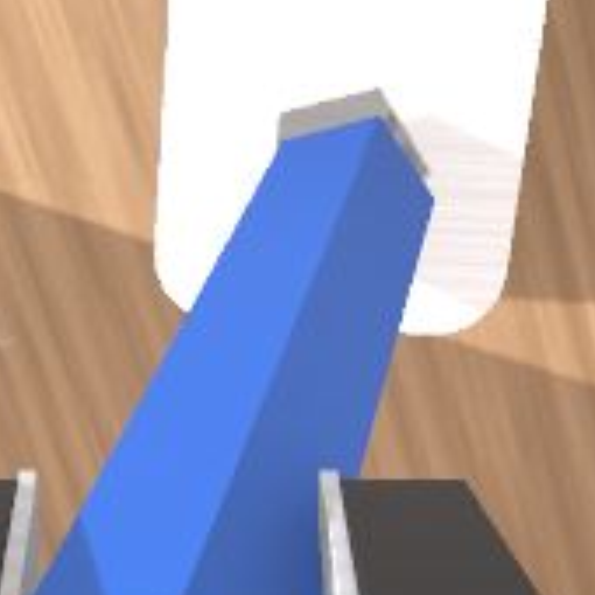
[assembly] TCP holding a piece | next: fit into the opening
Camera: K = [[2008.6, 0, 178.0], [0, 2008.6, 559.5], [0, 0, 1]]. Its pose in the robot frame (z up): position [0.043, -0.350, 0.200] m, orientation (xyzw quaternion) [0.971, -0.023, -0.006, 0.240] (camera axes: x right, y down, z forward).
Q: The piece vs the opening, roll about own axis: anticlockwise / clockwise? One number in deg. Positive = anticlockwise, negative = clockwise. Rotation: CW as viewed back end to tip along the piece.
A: 4
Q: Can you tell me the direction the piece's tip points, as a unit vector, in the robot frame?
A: [0.19, -0.01, -0.98]
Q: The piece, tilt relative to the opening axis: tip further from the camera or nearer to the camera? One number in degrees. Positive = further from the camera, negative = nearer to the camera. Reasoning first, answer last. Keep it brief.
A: Tip at (350,191)
50 mm back along its center line: (255,425)
If it were straight, that would be at (410,435)
The difference has a component of 41.3 px nearer to the camera
At about 14.6 px/mm, that's 41.3 / 14.6 = 2.8 mm
Its back end leans asin(2.8 / 50) = 3° that way, so its tip points further from the camera
So: 3
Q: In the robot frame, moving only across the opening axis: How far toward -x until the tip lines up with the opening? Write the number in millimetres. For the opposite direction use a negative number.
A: 0.0
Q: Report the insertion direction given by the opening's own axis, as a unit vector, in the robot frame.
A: [0.00, 0.00, -1.00]
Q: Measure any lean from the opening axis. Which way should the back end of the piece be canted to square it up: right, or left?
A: It should be canted right.
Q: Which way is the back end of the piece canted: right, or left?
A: It's canted left.
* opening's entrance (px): (344,167)
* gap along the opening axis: 6.5 mm
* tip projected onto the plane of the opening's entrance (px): (344,169)
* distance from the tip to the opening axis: 0.1 mm
